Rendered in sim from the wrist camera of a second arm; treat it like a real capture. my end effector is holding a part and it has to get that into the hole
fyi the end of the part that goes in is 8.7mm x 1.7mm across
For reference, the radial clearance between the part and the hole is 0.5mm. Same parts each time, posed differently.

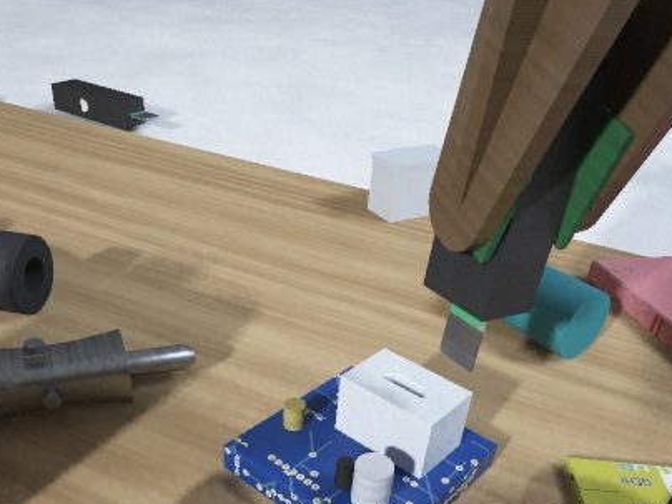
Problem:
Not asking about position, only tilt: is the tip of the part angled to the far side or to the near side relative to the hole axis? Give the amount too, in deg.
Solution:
5 degrees to the near side
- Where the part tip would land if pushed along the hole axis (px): (447, 404)
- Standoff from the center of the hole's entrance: 10.1 mm

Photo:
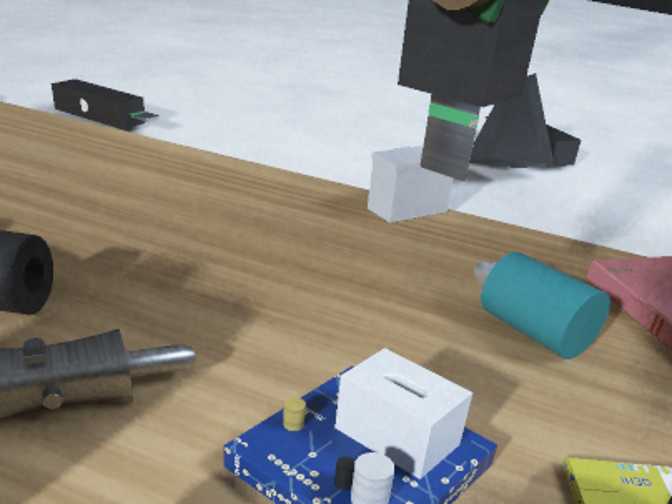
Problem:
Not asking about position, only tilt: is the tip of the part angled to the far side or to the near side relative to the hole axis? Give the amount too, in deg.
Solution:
0 degrees
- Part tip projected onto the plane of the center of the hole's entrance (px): (406, 384)
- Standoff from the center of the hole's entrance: 41.7 mm

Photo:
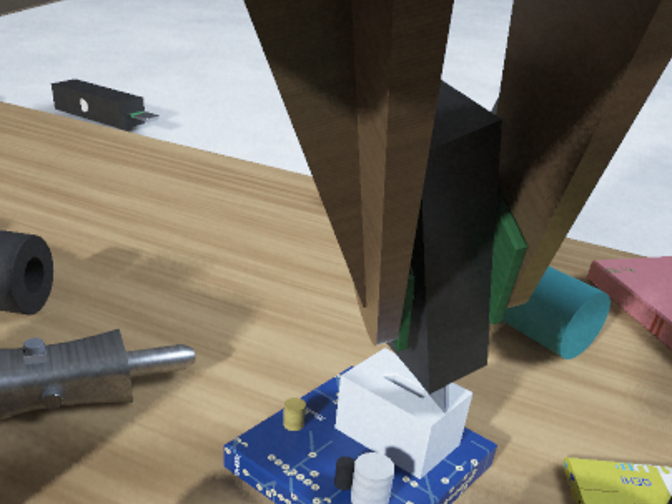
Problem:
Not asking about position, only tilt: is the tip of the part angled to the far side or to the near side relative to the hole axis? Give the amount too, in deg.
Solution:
16 degrees to the far side
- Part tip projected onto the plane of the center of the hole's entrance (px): (435, 401)
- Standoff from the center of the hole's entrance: 0.8 mm

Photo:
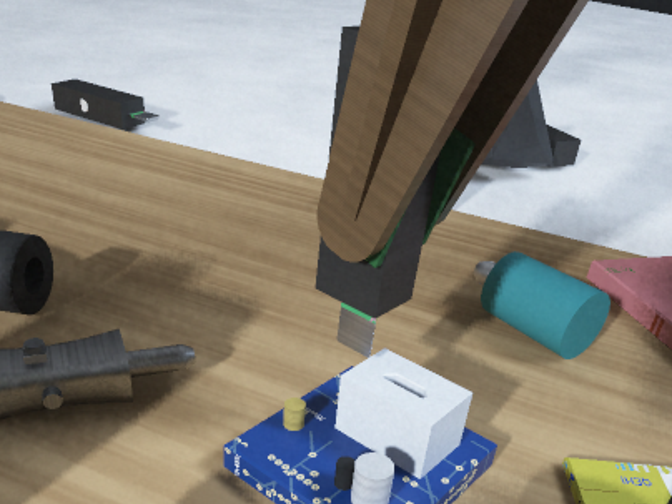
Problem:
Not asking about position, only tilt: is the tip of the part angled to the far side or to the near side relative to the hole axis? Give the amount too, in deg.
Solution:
0 degrees
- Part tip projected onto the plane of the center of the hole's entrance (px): (354, 357)
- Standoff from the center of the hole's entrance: 2.4 mm

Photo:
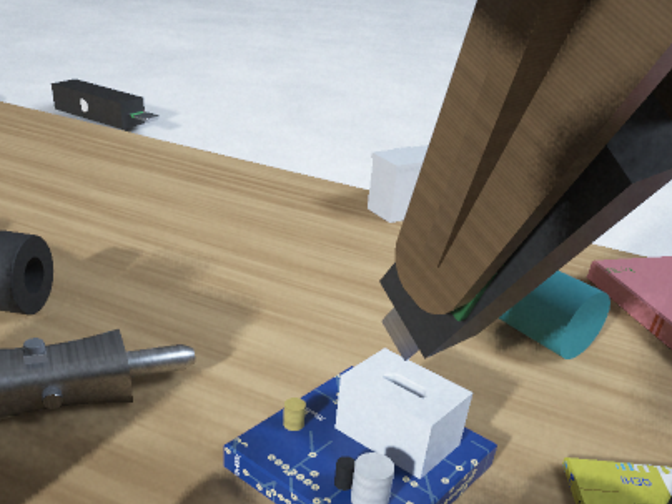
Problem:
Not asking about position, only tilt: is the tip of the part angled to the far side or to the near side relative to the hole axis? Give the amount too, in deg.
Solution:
28 degrees to the far side
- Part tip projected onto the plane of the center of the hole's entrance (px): (386, 398)
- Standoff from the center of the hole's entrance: 13.1 mm

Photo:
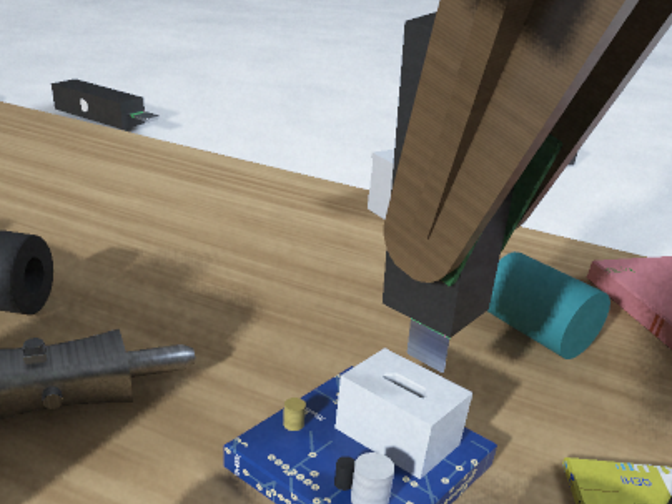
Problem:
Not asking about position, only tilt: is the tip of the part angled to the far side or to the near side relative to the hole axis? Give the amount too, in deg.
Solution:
6 degrees to the far side
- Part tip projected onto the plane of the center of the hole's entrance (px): (421, 391)
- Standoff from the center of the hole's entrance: 7.0 mm

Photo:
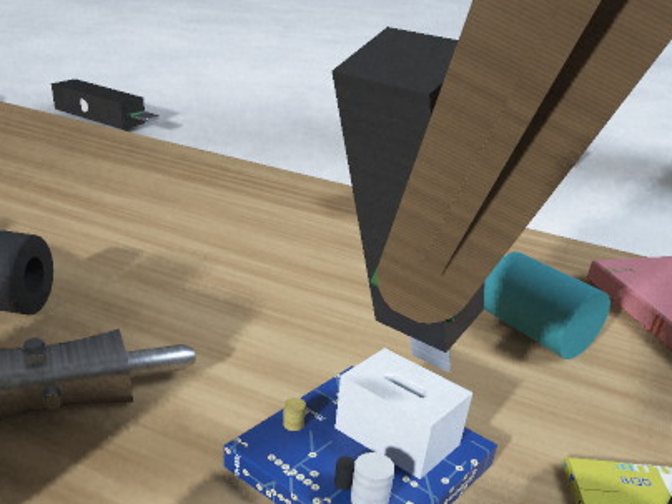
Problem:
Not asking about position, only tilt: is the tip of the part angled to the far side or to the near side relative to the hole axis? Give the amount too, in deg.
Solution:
18 degrees to the far side
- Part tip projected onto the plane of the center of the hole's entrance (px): (426, 393)
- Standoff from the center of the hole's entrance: 7.5 mm

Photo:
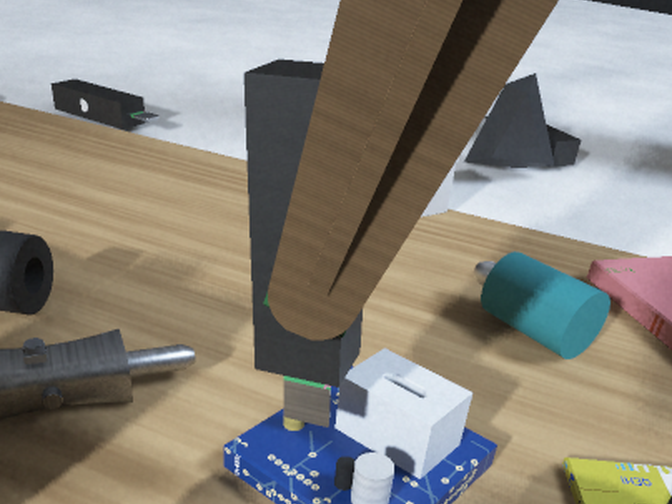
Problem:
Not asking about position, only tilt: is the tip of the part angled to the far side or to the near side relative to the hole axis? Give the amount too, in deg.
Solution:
2 degrees to the near side
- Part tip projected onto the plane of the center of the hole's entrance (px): (307, 421)
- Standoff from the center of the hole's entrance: 0.4 mm
